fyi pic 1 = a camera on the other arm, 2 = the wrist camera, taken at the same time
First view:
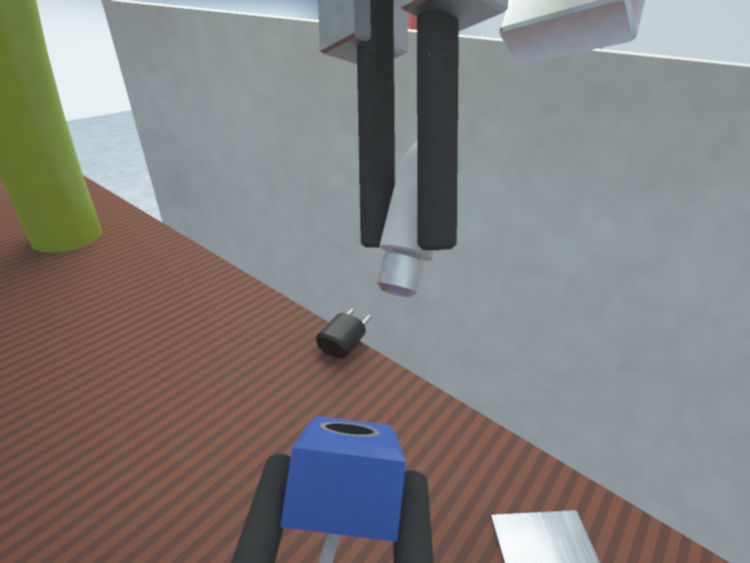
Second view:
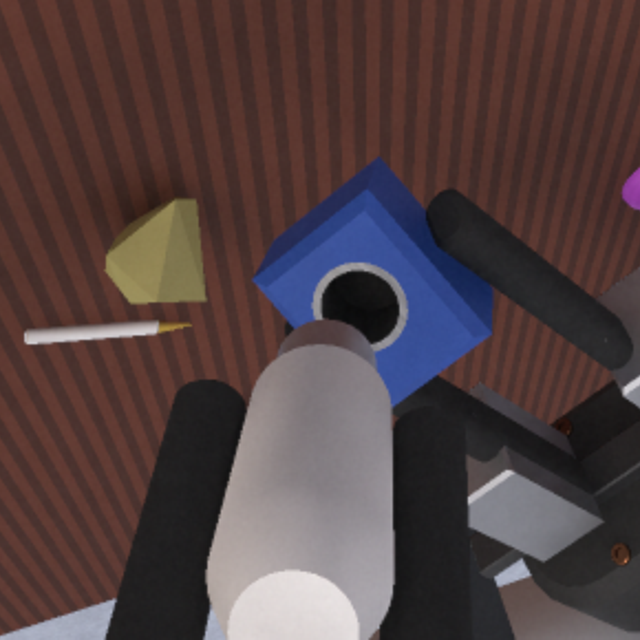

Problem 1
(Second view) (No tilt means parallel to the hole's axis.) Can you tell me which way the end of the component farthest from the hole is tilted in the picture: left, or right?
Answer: Right
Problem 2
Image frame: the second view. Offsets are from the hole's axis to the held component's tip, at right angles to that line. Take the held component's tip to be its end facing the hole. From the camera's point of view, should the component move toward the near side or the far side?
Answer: Toward the far side.
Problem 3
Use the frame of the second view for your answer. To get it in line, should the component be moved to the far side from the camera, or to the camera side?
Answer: To the far side from the camera, 13 mm.
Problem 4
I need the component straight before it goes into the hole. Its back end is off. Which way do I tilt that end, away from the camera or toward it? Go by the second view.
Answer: Away from the camera.
